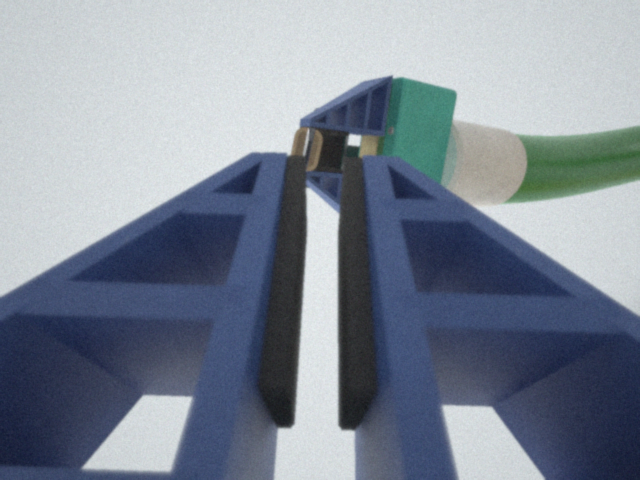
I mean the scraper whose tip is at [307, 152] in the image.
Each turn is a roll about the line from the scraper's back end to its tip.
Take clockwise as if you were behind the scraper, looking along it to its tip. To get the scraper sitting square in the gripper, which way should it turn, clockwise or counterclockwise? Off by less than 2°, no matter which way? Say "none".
Clockwise
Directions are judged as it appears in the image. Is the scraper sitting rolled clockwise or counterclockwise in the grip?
Clockwise
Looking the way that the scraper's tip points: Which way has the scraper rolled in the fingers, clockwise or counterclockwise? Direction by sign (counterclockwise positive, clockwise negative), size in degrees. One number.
6.9
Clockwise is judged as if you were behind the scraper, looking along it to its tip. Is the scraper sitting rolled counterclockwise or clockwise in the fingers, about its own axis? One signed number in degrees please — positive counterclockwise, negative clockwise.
6.9
